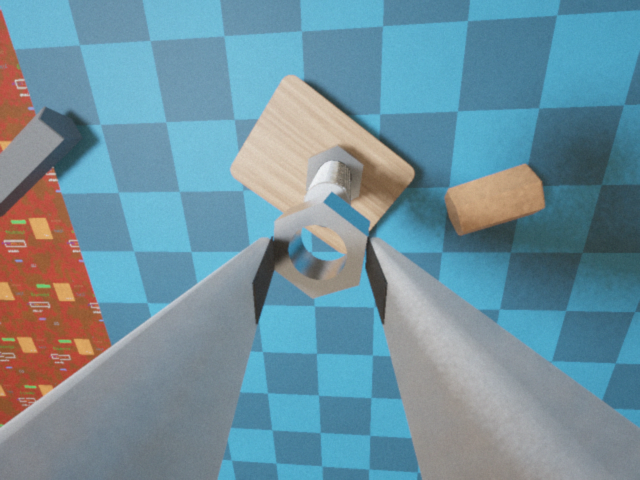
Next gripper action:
Tilt the held part's rear end 7 degrees right, pivoting on its leading end. Shift the held part 2.7 mm left and 10.4 mm towards the camera. Then guide it straight on.
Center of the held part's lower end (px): (326, 236)
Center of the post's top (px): (326, 205)
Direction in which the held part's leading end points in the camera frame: [0.21, -0.36, 0.91]
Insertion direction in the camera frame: [0.09, -0.36, 0.93]
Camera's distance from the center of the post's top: 13.0 cm
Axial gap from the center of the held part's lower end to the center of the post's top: 7.2 mm
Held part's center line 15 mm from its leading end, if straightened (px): (323, 251)
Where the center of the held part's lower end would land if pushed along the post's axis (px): (327, 230)
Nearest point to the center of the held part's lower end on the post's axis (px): (325, 210)
